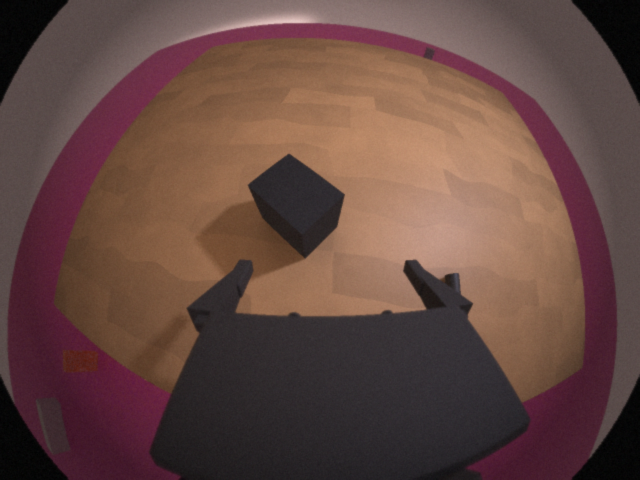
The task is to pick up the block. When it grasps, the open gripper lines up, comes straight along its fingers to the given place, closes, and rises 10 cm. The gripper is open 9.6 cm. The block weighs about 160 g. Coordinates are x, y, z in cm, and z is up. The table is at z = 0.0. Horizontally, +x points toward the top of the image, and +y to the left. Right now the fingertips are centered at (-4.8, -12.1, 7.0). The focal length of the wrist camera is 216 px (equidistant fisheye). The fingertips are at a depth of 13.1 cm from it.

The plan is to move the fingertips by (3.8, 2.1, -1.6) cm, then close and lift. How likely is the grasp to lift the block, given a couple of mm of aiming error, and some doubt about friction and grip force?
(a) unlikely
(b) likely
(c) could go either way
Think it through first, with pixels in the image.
Open fingertips: (238, 221) and (363, 222)
Their height above the table: 5.4 cm
Way in: clear.
The fingers overlap it by 1.2 cm from their tips.
They meet a corner or a slope.
That's too steep for friction to hold.
Answer: a

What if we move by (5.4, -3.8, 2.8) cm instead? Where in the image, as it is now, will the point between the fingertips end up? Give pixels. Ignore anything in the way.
(392, 170)

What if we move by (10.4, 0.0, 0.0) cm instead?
(327, 143)

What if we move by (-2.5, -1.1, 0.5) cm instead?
(350, 306)

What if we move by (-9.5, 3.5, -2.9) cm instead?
(279, 401)

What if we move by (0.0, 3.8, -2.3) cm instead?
(274, 273)

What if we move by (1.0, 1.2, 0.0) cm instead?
(310, 251)

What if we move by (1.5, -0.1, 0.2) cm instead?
(332, 242)
